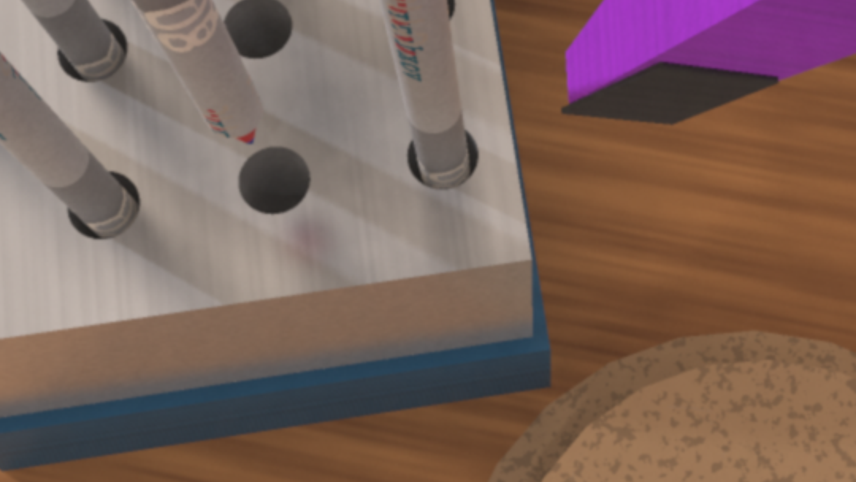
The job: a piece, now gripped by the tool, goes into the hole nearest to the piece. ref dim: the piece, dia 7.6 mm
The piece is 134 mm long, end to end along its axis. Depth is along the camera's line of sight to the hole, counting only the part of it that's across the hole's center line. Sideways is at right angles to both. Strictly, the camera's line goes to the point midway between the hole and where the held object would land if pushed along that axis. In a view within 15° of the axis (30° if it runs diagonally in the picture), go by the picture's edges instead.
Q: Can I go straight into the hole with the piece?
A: Yes. It's lined up and straight, so push it straight in.

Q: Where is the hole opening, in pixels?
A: (274, 180)

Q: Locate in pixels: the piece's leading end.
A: (250, 142)

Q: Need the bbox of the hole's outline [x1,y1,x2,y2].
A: [238, 146, 310, 214]

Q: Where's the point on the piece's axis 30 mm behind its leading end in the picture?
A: (197, 44)

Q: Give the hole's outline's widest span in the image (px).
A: 73 px

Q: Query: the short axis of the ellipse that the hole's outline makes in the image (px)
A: 67 px

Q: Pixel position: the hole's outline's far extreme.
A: (257, 151)

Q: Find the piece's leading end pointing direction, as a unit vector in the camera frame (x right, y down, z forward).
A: [-0.01, 0.27, 0.96]

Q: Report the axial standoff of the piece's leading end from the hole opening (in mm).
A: 17 mm

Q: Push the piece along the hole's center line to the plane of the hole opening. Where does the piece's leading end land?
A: (274, 184)

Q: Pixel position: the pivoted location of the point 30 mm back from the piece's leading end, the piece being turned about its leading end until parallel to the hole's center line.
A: (195, 44)
